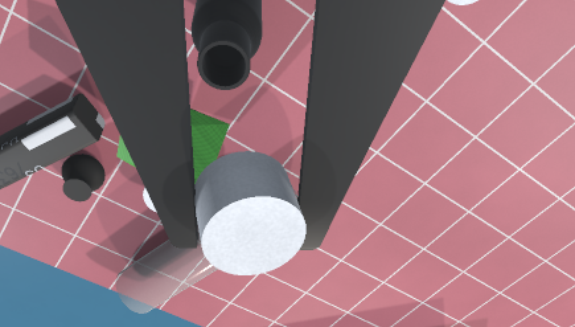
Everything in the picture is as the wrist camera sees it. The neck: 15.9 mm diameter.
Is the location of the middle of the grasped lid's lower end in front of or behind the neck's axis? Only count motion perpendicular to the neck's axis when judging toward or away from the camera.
in front

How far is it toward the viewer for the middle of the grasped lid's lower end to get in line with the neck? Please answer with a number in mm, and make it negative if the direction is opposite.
-1.0

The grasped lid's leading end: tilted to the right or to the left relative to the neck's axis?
left

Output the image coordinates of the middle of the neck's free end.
(223, 66)

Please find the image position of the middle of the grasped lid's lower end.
(241, 191)

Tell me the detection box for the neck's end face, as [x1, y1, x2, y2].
[197, 39, 250, 90]

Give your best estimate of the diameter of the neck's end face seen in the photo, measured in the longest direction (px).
54

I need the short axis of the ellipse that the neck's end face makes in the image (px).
50

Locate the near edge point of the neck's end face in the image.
(225, 40)

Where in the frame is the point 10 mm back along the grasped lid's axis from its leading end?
(249, 221)

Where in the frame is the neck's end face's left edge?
(197, 63)

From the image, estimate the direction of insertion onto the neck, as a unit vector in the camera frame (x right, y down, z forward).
[-0.02, -0.68, 0.73]

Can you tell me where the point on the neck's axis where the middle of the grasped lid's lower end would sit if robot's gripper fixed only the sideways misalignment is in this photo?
(212, 192)

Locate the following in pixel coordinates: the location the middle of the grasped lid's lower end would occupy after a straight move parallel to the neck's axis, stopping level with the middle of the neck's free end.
(245, 64)

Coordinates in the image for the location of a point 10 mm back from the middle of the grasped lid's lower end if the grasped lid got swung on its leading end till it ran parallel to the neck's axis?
(241, 221)
